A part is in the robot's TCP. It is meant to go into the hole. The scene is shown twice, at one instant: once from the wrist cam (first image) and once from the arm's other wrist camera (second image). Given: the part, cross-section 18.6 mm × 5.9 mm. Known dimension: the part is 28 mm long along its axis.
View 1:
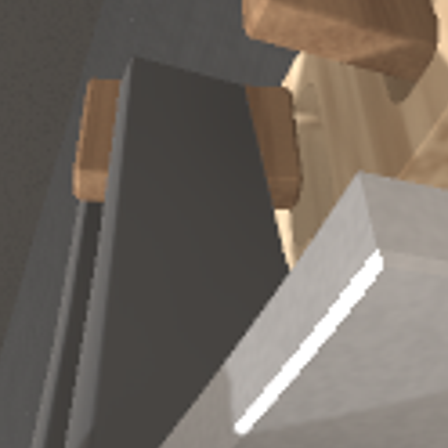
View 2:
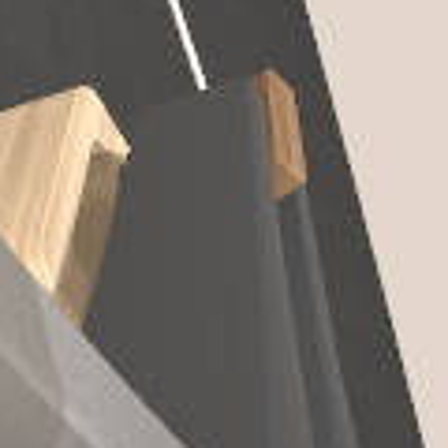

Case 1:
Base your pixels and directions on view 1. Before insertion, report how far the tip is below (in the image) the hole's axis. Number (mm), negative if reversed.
-2
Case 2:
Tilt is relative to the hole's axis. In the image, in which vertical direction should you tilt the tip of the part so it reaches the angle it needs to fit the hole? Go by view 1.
Down
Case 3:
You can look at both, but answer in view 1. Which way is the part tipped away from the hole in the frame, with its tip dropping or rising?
rising
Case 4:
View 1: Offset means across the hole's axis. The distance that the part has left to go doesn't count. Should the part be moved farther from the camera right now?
Yes
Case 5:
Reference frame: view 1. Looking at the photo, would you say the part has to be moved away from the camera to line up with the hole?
Yes
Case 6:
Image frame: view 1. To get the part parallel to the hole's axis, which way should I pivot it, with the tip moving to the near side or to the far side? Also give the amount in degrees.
13° to the far side
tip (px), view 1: (295, 145)
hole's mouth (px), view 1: (304, 161)
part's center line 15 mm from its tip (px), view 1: (180, 141)
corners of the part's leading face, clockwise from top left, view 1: (291, 91), (303, 179), (298, 204), (287, 116)
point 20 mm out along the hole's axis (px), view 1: (163, 126)
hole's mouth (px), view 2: (102, 216)
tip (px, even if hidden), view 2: (126, 223)
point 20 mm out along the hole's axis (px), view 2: (238, 178)
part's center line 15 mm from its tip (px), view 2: (209, 171)
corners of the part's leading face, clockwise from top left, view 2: (118, 172), (139, 189), (134, 277), (110, 260)
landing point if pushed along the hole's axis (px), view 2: (110, 227)
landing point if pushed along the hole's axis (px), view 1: (312, 149)
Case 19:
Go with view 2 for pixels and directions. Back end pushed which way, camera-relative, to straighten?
Away from the camera.
